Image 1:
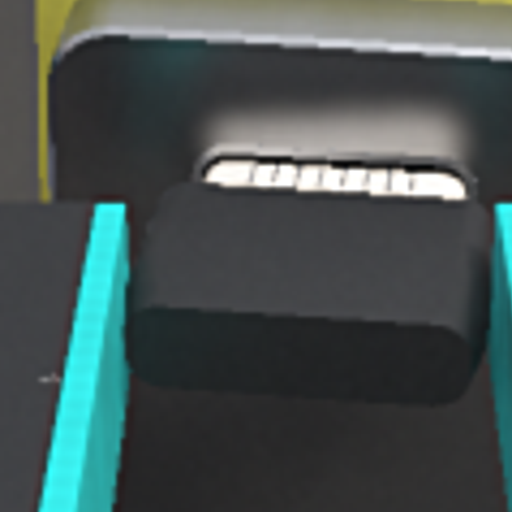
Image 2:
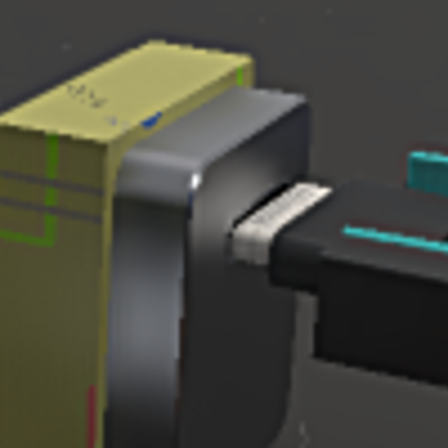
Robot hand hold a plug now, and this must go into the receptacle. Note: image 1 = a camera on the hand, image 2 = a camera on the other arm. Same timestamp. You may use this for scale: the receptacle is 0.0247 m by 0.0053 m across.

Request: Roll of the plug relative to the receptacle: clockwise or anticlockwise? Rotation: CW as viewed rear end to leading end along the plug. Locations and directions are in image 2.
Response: anticlockwise
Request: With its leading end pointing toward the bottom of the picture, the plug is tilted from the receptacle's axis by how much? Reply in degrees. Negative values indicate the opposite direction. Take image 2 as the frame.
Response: -1
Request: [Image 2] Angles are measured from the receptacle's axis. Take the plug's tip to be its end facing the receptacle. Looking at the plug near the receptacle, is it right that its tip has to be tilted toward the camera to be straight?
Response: Yes
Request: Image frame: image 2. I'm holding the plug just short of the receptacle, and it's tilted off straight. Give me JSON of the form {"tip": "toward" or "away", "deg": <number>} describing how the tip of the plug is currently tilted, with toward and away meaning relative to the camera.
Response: {"tip": "away", "deg": 5}
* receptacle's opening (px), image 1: [334, 185]
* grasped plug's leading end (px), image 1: [334, 190]
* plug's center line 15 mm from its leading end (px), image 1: [315, 273]
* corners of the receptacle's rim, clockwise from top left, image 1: [204, 151], [467, 167], [462, 218], [203, 202]
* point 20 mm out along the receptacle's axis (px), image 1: [329, 300]
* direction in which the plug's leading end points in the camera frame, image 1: [0.12, -0.49, 0.86]
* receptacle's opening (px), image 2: [259, 218]
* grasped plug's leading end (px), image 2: [267, 219]
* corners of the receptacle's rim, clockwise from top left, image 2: [229, 224], [289, 179], [287, 213], [226, 260]
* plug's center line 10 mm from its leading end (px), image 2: [330, 233]
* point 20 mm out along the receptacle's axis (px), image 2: [390, 243]
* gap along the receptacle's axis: 1.2 mm
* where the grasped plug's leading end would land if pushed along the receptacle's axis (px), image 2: [259, 218]
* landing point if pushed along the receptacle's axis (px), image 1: [334, 184]
